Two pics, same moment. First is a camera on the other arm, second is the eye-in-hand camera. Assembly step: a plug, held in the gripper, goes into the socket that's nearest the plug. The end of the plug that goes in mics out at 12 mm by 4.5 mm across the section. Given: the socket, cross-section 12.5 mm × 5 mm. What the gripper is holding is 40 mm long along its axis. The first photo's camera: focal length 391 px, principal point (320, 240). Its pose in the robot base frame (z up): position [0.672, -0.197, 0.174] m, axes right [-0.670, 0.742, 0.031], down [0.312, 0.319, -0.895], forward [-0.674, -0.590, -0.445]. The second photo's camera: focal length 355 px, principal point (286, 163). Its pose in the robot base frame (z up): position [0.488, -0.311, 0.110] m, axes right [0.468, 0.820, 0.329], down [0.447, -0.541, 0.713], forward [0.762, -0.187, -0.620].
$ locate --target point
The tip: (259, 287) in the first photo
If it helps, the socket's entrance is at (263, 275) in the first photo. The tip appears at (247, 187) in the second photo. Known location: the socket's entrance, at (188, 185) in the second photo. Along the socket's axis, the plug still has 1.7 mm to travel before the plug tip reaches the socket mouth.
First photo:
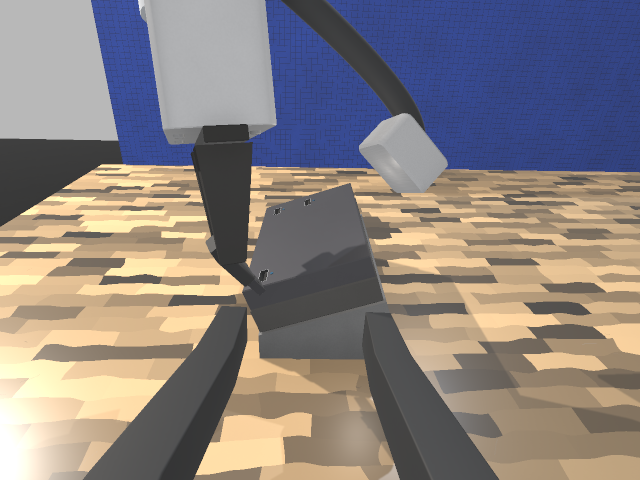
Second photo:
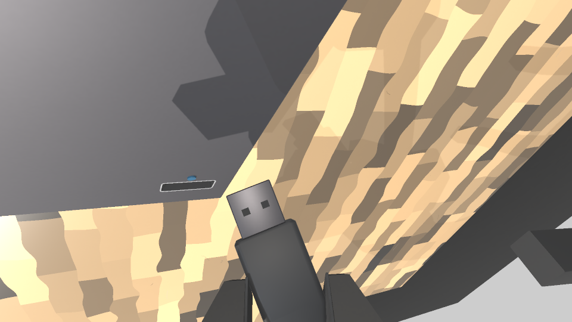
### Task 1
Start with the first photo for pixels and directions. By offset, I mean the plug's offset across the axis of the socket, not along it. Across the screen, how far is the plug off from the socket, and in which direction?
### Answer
4.6 mm to the left

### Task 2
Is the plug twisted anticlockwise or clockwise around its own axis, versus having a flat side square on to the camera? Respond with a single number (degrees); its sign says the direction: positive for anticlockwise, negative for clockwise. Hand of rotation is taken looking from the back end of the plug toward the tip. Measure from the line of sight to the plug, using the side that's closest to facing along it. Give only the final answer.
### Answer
-11

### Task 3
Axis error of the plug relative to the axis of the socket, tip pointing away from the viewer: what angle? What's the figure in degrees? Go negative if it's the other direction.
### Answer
11

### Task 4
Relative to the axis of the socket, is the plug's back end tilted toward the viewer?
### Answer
yes

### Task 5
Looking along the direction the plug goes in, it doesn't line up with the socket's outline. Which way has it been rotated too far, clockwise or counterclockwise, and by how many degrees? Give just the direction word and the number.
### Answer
counterclockwise 21

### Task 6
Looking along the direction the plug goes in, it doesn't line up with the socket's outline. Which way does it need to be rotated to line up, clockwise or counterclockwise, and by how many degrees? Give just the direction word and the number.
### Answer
clockwise 21

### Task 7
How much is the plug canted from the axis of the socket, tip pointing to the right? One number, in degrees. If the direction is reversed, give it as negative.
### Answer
18

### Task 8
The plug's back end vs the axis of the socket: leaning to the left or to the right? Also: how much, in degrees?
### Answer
left, 18 degrees

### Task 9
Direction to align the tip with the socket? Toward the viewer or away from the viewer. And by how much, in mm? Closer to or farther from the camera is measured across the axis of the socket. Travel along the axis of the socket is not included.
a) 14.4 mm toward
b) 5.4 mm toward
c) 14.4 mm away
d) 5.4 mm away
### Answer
c

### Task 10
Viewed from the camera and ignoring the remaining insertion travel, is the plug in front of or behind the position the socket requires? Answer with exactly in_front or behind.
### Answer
in_front
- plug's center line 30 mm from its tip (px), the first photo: (224, 255)
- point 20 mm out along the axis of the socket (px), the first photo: (250, 247)
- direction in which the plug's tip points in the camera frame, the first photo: [0.49, 0.61, 0.62]
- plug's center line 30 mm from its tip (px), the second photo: (289, 295)
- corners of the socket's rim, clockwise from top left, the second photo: (162, 183), (215, 180), (211, 187), (160, 191)
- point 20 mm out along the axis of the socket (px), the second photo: (198, 267)
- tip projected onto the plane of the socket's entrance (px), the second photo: (246, 181)
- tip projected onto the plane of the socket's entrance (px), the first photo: (260, 290)

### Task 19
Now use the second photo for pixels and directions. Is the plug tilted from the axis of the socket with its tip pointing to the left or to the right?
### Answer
left

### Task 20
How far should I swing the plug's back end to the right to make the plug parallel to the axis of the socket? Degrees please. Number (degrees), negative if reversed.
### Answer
-12
